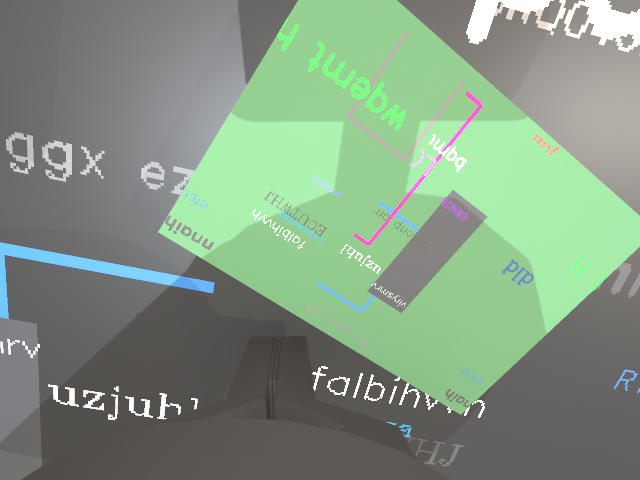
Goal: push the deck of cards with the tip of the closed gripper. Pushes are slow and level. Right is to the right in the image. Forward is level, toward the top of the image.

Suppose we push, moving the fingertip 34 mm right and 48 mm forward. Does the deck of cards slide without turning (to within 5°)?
Yes.
